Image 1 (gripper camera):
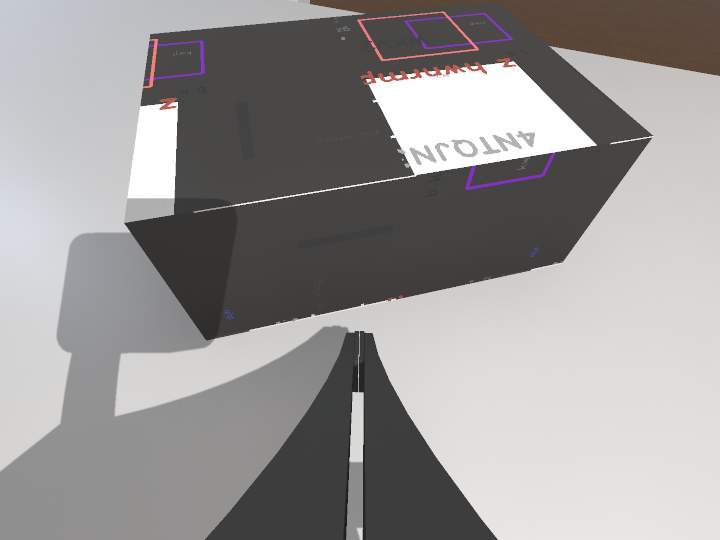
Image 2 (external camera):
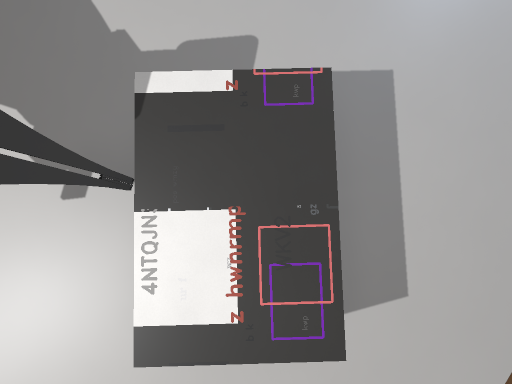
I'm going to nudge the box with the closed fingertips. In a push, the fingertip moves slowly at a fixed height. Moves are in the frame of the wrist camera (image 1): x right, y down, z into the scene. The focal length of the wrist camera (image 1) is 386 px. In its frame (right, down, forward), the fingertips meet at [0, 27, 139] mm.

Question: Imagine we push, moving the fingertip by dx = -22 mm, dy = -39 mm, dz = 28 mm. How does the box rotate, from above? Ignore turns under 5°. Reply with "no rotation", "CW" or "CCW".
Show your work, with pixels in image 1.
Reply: The push goes from [359, 344] to [308, 242].
In image 1, it goes mostly up.
The center of mass is at [365, 154]. Projected to the push's height, it's at [364, 190].
The push's line passes left of the center of mass.
Pushing up, left of the center of mass, turns it clockwise.
Answer: CW

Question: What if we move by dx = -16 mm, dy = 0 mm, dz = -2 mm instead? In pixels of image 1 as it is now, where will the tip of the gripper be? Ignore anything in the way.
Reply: [314, 346]

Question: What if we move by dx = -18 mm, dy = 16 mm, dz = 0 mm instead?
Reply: [310, 388]
